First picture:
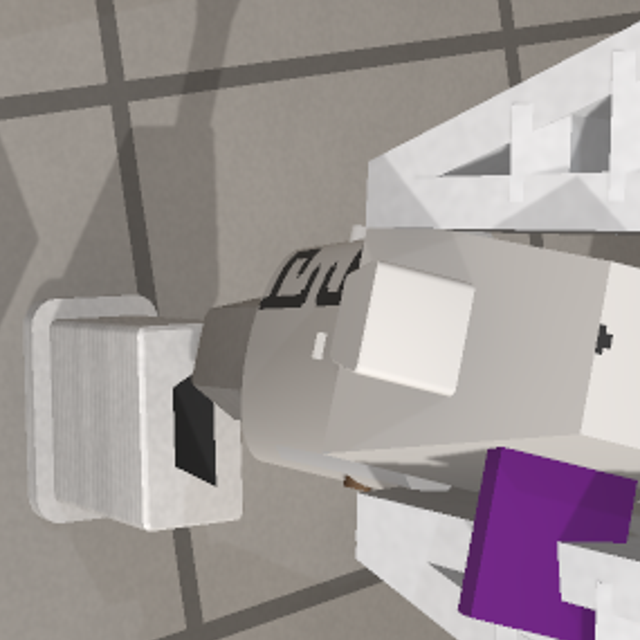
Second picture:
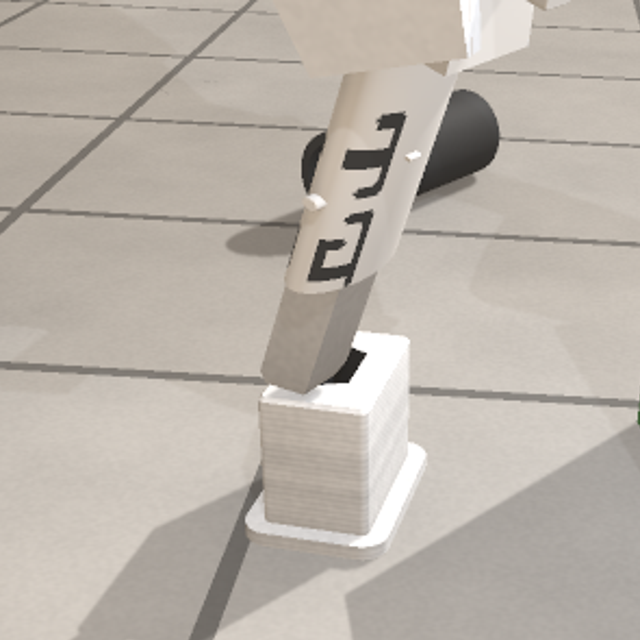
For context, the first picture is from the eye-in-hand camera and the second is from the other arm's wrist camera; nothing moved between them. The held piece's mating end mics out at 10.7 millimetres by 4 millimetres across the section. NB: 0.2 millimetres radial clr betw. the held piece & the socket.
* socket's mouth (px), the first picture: (194, 425)
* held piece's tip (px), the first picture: (216, 352)
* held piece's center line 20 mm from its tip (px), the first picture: (327, 355)
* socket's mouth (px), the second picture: (337, 365)
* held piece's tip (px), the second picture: (305, 375)
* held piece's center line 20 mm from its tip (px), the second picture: (366, 190)
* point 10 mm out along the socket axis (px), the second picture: (335, 269)
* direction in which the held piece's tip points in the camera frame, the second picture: [-0.33, 0.71, 0.62]
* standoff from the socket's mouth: 2 mm
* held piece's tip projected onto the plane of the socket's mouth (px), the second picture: (306, 391)
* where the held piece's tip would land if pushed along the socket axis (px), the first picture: (202, 350)

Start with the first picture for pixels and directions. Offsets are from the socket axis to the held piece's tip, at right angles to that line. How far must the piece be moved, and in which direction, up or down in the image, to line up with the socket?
7 mm down

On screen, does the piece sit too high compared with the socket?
Yes

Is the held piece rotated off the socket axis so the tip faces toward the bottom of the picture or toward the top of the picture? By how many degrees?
down, 1°

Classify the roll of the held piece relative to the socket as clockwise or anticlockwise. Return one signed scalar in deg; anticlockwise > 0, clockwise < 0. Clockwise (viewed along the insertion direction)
-16

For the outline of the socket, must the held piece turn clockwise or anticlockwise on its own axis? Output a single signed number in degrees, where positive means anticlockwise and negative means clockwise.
16

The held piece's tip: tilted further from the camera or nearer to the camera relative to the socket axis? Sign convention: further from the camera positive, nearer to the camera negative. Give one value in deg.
19

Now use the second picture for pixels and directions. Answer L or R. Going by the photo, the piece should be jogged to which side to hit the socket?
R

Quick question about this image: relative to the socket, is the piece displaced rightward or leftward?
It's displaced leftward.
